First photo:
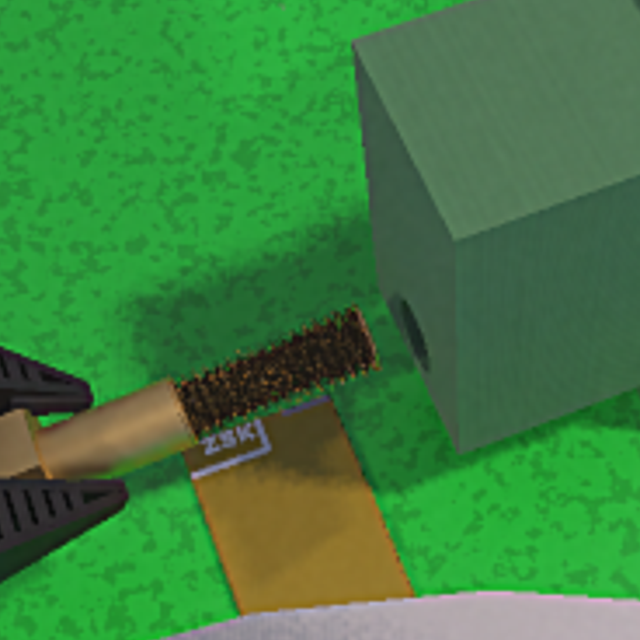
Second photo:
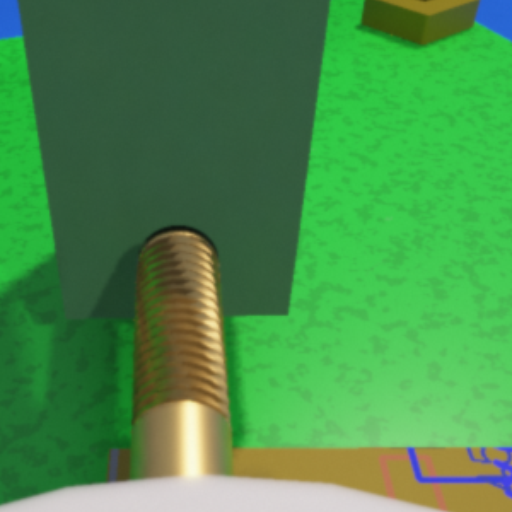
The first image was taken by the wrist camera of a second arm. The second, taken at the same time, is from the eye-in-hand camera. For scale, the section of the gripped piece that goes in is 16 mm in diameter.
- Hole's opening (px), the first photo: (415, 336)
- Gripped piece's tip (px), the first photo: (368, 335)
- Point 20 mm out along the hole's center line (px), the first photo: (332, 366)
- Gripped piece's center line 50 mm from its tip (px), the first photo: (154, 422)
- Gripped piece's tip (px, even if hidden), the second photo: (177, 264)
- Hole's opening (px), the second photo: (177, 262)
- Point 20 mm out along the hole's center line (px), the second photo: (179, 321)
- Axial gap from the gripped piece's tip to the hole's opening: 10.7 mm
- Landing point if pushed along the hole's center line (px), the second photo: (177, 234)
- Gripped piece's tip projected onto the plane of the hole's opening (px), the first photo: (414, 319)
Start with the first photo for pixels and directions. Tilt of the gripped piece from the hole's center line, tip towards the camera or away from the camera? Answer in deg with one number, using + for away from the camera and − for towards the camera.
-3
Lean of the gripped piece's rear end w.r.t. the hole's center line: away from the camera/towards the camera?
Away
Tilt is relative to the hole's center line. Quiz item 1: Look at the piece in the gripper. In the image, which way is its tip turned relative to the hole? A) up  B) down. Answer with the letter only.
A
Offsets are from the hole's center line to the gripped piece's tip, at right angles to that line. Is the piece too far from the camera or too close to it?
Too close to the camera, by 5.3 mm.
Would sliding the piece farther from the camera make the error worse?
No
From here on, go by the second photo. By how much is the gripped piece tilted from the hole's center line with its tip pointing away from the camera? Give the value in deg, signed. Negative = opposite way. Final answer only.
-4
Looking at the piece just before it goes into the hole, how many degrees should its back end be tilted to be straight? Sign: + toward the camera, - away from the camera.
+4°
